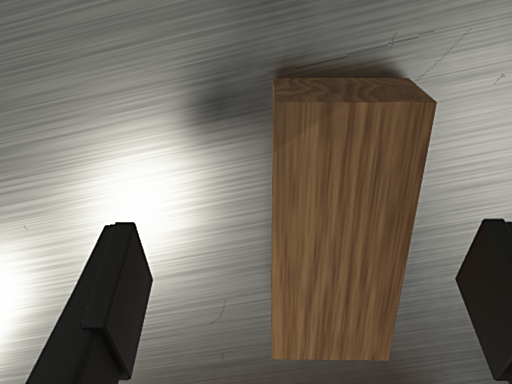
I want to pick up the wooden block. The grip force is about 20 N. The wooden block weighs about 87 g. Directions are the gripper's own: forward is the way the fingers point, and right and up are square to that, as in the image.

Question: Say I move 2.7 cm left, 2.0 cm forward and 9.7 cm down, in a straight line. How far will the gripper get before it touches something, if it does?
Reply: About 4.9 cm
